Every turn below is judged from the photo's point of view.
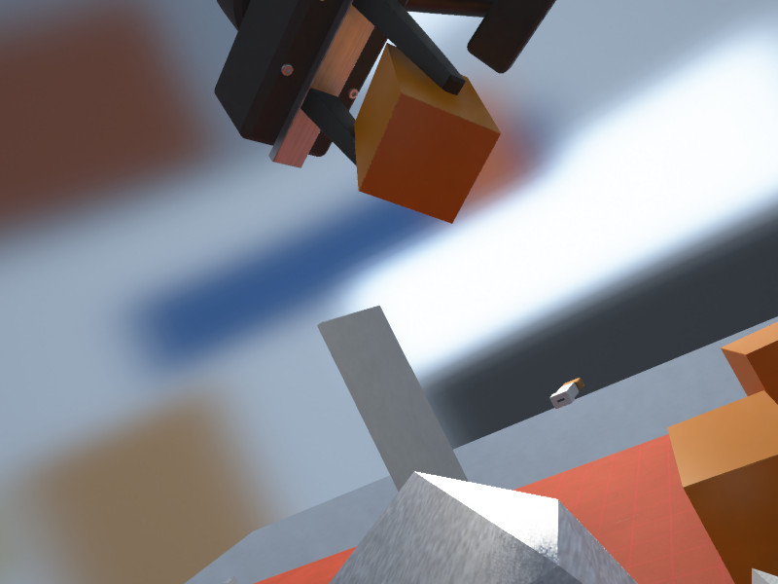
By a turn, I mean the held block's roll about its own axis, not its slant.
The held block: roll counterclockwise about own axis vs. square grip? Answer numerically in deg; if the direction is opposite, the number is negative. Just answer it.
7
